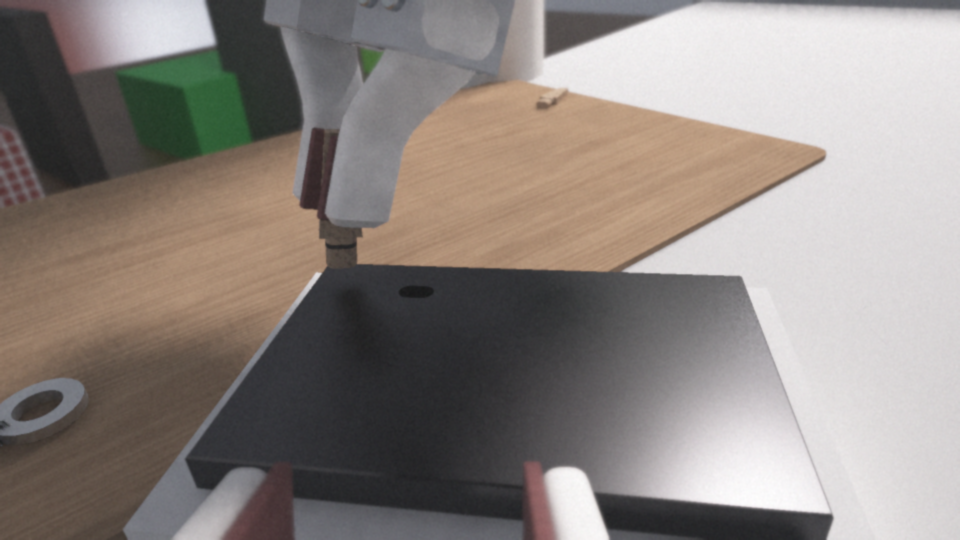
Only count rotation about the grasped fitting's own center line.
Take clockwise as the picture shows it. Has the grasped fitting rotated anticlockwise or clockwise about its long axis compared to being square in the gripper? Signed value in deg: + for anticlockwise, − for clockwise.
-26
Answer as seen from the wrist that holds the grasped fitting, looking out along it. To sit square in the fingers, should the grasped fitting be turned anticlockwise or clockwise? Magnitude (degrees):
26° anticlockwise
